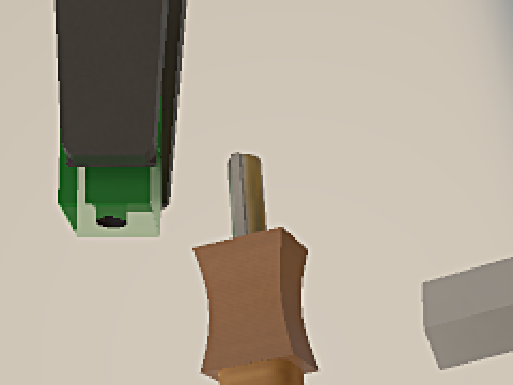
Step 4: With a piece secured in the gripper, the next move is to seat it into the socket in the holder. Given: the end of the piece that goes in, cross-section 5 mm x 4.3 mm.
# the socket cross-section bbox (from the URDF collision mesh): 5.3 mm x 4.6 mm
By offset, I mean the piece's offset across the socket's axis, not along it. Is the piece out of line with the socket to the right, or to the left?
right
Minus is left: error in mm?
17.8 mm
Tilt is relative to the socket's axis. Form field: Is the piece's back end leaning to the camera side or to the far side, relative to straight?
The back end leans 5° to the camera side.
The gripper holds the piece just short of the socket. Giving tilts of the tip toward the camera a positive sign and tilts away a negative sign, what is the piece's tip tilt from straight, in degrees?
-5°
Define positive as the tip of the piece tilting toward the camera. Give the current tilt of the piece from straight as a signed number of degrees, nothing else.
-5
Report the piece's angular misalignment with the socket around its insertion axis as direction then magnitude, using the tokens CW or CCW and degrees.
CCW 23
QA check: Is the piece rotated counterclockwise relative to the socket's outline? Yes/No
Yes
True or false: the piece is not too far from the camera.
True
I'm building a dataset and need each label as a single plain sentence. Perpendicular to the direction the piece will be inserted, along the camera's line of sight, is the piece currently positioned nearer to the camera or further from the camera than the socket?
It is positioned nearer to the camera.
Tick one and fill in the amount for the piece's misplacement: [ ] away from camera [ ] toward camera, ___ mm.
Toward camera, 29.1 mm
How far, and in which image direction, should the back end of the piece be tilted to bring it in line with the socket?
4° to the left
